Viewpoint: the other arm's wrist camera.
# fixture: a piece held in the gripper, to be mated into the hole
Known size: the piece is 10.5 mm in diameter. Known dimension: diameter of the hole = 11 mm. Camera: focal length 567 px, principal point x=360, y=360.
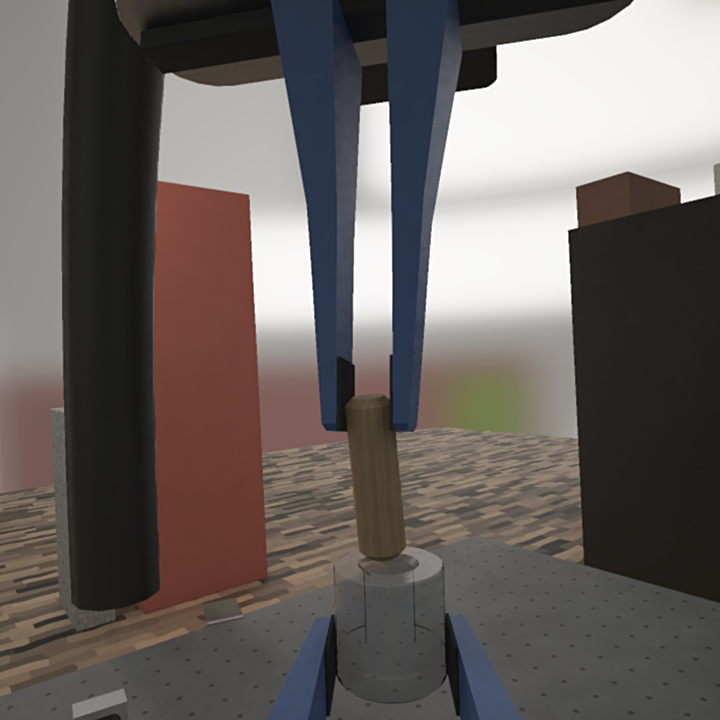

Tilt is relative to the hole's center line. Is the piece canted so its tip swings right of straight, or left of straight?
Right
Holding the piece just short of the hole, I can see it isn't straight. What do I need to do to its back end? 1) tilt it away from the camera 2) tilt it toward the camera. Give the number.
1
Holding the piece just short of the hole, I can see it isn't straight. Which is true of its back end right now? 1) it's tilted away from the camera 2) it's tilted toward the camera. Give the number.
2
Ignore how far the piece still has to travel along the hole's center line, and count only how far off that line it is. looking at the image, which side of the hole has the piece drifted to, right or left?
left
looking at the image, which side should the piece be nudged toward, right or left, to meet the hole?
right
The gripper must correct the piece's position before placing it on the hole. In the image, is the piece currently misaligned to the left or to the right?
To the left
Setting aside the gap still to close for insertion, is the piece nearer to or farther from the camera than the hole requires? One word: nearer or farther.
farther
